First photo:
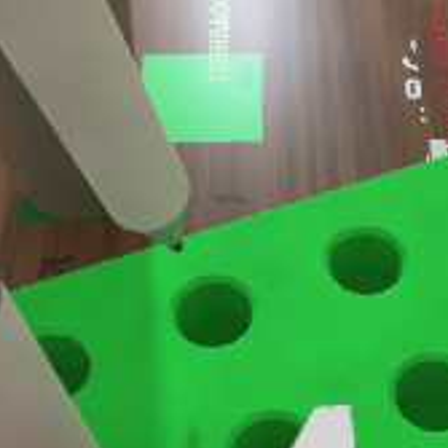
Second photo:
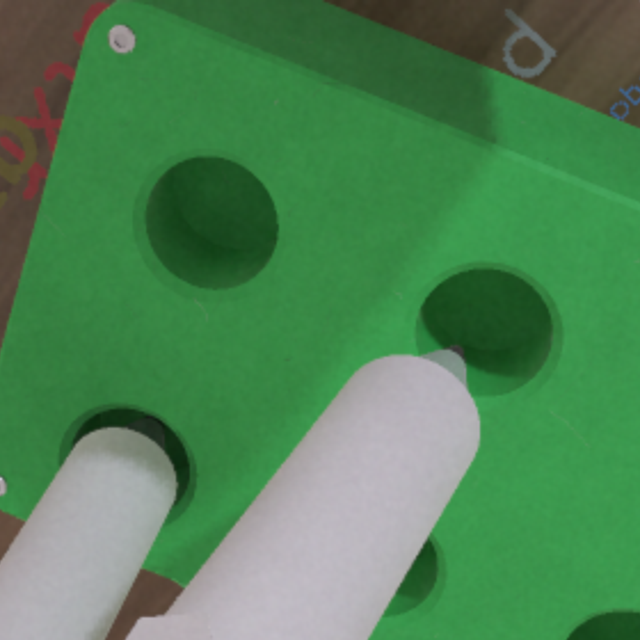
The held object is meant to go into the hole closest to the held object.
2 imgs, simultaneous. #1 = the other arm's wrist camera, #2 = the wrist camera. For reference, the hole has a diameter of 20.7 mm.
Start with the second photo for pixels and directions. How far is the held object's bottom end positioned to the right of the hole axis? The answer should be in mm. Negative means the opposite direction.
-3.1

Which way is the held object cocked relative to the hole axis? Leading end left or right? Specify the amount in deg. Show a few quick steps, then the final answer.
Leading end at [457, 351]
50 mm back along its center line: [342, 519]
If it were straight, that would be at [416, 524]
The difference has a component of 72.9 px left
At about 8.81 px/mm, that's 72.9 / 8.81 = 8.3 mm
Its rear end leans asin(8.3 / 50) = 10° that way, so its leading end points right
So: Right, 10°

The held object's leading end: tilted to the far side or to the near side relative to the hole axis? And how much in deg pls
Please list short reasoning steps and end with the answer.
Leading end at [457, 351]
50 mm back along its center line: [342, 519]
If it were straight, that would be at [416, 524]
The difference has a component of 13.4 px to the far side
At about 7.69 px/mm, that's 13.4 / 7.69 = 1.7 mm
Its rear end leans asin(1.7 / 50) = 2° that way, so its leading end points to the near side
So: Near side, 2°

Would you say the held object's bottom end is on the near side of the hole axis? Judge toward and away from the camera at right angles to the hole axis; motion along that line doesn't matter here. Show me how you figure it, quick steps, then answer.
The second photo: leading end at [457, 351], hole at [482, 338]
The first photo: leading end at [178, 249], hole at [213, 311]
Let g be the gap along the axis, d the offset away from the second photo's camera, and s the offset to the right in the second photo
s ≈ -3.1 mm
In the second photo it looks 2.4 mm out along the axis: 0.38 g + 0.92 d + 0.01 s = 2.4
In the first photo it looks 16.4 mm out along the axis: 0.55 g - 0.78 d + 0.29 s = 16.4
Solving: g = 22.2 mm, d = -6.5 mm
So: Yes
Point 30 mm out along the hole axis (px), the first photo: [198, 241]
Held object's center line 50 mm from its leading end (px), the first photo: [104, 116]
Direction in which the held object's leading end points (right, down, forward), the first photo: [0.10, 0.34, 0.94]
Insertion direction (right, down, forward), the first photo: [-0.02, 0.45, 0.89]
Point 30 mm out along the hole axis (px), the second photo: [464, 422]
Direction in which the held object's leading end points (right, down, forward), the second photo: [0.38, -0.52, 0.76]
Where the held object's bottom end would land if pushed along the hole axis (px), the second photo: [470, 293]
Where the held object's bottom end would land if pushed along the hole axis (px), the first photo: [190, 299]
